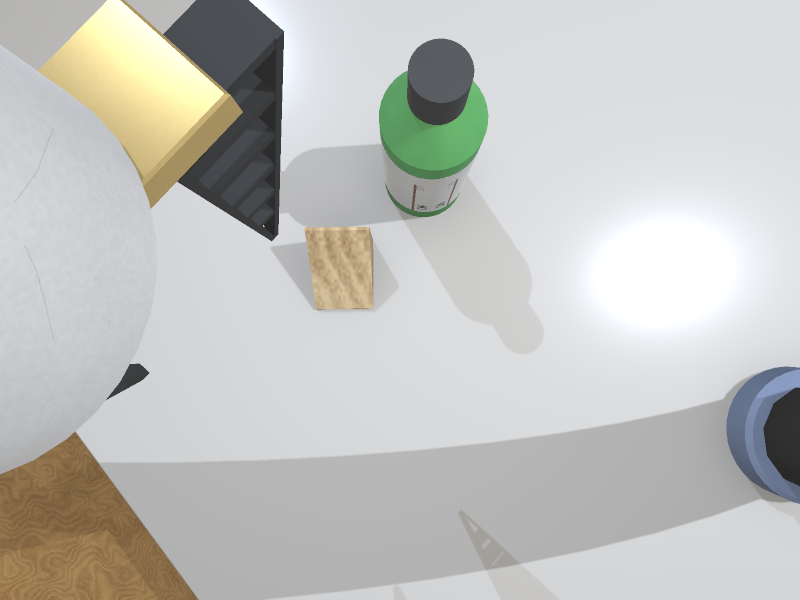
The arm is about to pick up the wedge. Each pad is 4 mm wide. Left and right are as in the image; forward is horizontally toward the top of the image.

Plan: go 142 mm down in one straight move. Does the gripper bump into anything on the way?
No.
